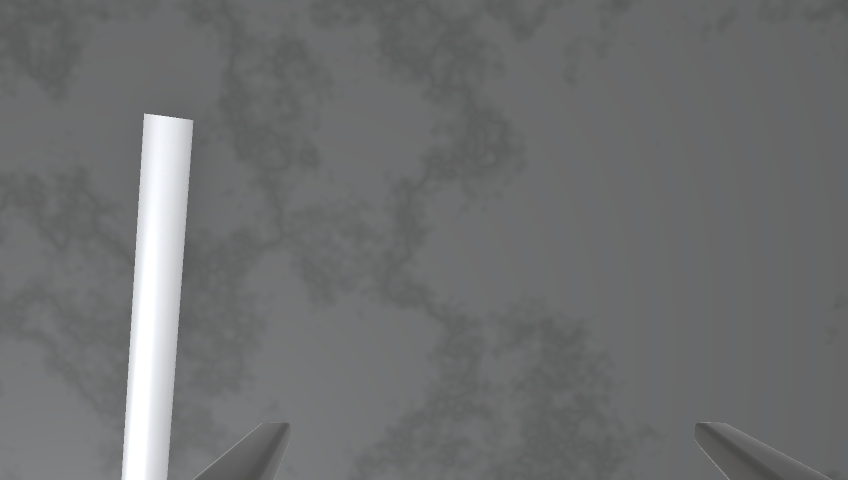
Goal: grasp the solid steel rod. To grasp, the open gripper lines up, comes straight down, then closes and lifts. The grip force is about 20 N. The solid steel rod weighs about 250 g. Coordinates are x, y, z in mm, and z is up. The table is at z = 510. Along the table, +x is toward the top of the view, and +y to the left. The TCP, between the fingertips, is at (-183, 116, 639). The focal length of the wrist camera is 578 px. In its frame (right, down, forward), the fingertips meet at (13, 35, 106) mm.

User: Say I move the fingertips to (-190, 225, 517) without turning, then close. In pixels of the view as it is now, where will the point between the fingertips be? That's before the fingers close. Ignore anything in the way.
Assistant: (174, 303)

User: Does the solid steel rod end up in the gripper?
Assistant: Yes.

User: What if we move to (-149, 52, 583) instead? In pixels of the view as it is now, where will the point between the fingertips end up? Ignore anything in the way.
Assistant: (706, 218)

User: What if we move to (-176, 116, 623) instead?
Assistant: (483, 366)
